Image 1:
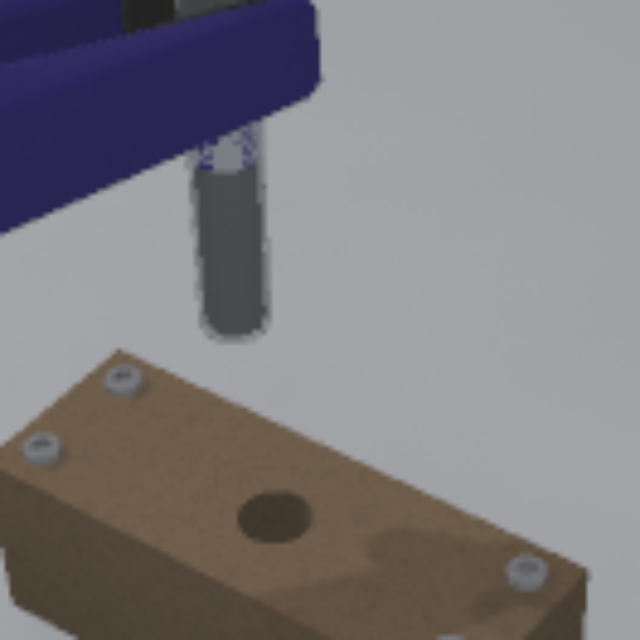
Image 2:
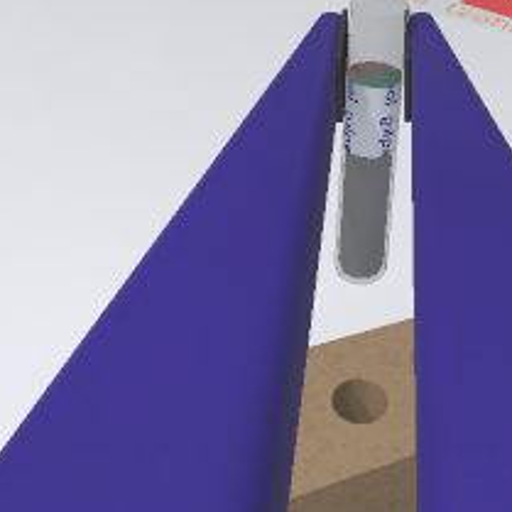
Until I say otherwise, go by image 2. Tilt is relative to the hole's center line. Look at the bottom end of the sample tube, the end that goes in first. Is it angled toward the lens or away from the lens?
toward
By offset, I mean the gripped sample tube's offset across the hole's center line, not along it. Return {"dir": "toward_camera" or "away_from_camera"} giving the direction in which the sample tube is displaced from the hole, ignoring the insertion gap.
{"dir": "toward_camera"}
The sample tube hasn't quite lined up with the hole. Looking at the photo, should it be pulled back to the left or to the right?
It should be pulled back to the right.
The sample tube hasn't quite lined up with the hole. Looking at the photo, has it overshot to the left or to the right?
It has overshot to the left.
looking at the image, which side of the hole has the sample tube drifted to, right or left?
left
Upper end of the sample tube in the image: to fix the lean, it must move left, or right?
right
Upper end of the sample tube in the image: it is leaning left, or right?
left
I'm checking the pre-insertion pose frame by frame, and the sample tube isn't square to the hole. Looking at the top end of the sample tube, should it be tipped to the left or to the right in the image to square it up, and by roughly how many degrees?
To the right, about 2°
